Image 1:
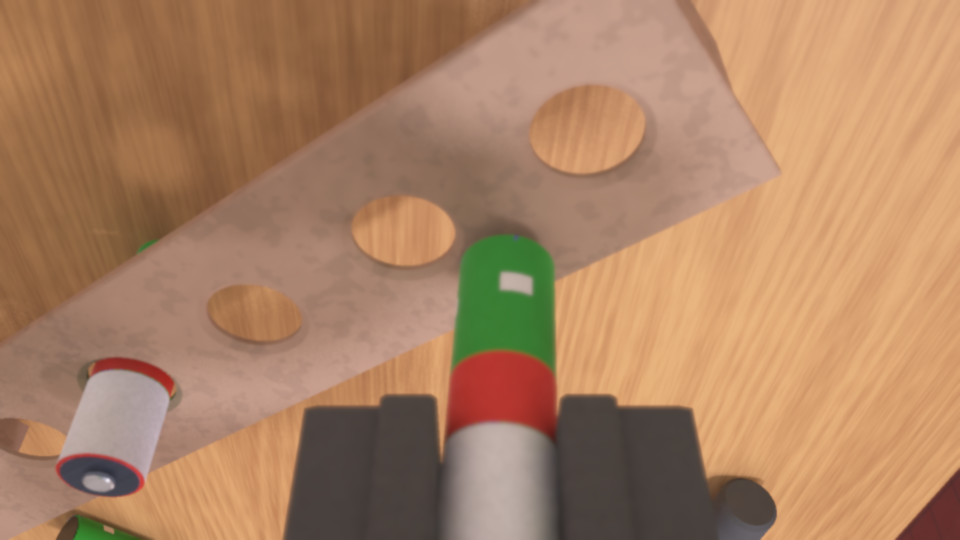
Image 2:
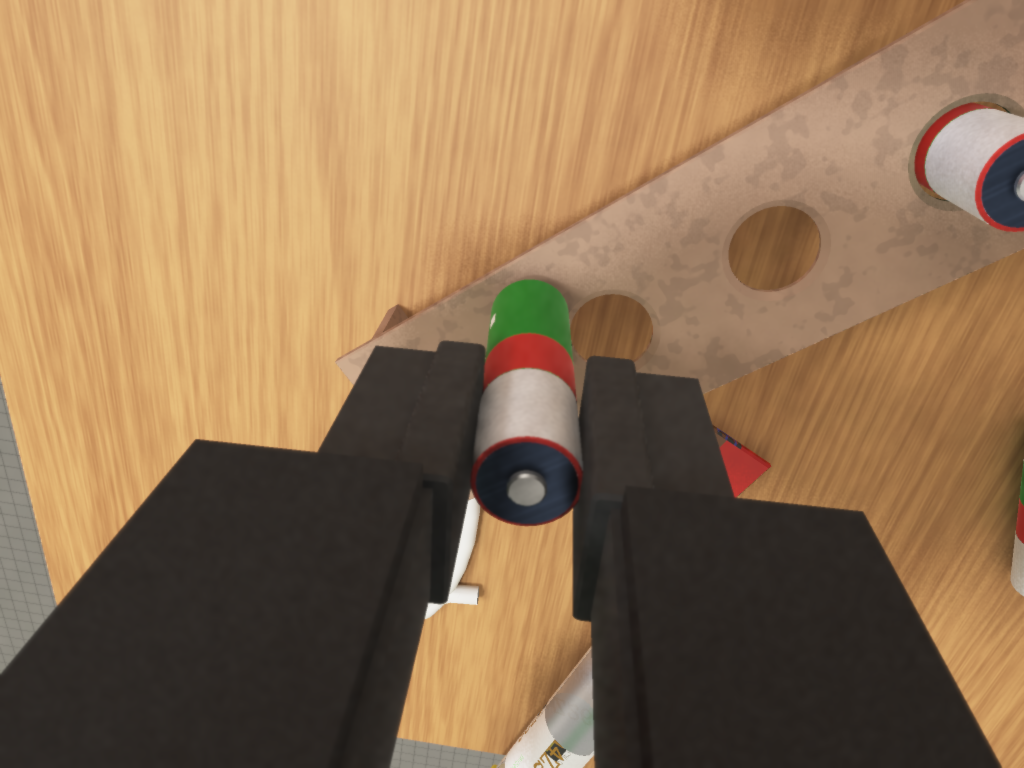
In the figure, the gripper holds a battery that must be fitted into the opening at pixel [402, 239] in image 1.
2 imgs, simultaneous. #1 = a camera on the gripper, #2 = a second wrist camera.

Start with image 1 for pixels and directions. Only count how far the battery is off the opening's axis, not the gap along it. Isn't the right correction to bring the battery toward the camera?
Yes

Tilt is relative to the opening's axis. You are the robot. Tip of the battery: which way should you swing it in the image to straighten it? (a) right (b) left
b

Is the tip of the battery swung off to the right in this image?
Yes.

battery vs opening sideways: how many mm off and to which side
15.8 mm, right

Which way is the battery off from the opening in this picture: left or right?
right
